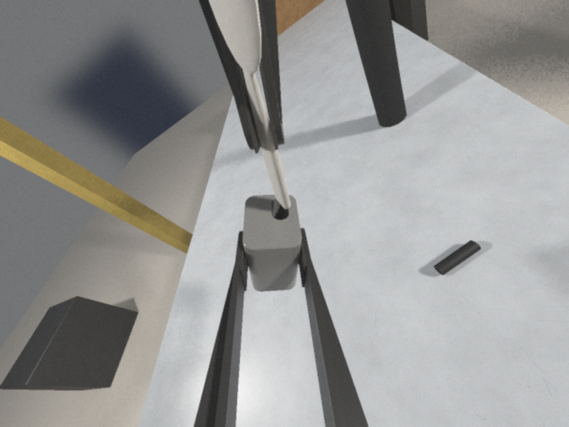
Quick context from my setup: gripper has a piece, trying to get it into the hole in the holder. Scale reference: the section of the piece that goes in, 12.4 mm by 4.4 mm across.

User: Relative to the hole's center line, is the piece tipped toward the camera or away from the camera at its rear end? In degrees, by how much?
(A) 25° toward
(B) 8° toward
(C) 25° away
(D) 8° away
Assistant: B
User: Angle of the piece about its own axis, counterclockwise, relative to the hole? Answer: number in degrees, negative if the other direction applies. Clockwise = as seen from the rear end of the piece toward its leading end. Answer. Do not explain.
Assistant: 30
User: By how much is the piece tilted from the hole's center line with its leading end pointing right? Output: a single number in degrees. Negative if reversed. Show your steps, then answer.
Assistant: Leading end at (284, 204)
50 mm back along its center line: (265, 135)
If it were straight, that would be at (285, 124)
The difference has a component of 19.7 px left
At about 2.37 px/mm, that's 19.7 / 2.37 = 8.3 mm
Its rear end leans asin(8.3 / 50) = 10° that way, so its leading end points right
Answer: 10
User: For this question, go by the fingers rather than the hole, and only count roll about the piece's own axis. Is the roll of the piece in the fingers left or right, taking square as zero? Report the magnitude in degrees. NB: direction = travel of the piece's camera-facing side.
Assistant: right, 30°
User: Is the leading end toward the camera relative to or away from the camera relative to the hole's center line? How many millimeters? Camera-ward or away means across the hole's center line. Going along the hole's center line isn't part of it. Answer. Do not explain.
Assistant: away, 0.6 mm
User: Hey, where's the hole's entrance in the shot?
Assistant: (279, 208)
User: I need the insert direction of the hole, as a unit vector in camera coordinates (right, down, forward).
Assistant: [-0.02, 0.66, 0.75]
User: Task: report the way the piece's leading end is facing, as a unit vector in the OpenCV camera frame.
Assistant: [0.15, 0.54, 0.82]
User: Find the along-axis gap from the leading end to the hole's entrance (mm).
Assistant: 2.6 mm
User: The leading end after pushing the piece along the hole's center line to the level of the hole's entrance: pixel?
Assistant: (284, 207)
